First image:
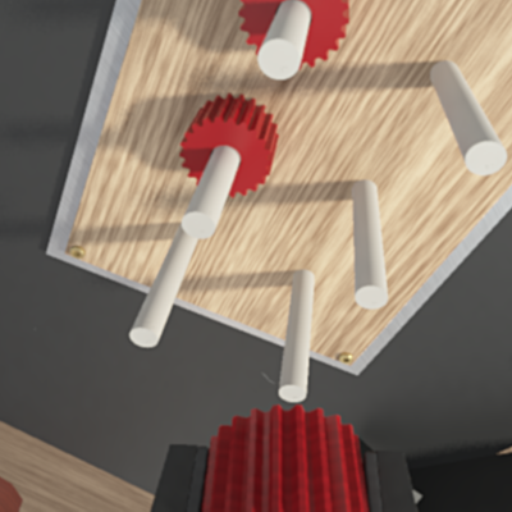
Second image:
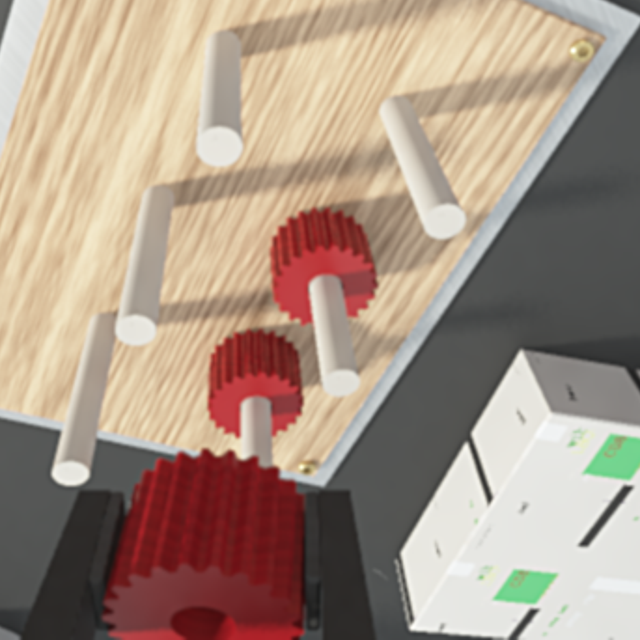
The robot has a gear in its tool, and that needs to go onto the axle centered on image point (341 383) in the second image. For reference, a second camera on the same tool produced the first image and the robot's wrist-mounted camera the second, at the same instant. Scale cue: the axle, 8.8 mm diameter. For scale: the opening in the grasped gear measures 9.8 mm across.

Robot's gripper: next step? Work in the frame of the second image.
Swing the gear's rear end 7° right, pivoting on its leading end. Shift the gear 25.7 mm right and 21.6 mm away from the camera. Then guide it straight on.
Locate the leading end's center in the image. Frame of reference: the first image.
[284, 448]
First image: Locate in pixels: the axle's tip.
[198, 225]
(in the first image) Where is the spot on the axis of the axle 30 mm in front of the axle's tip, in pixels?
[158, 323]
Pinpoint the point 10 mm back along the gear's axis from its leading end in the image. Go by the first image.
[285, 508]
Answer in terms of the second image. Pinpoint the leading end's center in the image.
[220, 506]
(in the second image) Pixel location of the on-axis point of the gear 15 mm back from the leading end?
[205, 605]
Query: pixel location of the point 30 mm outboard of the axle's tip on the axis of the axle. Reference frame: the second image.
[362, 509]
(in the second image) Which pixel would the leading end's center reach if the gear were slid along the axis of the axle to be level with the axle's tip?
[223, 326]
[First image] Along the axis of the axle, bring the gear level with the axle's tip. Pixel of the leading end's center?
[300, 291]
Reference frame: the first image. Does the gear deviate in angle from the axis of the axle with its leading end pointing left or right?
left
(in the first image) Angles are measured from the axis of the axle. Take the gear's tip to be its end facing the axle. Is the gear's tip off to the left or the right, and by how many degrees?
The left, 7°
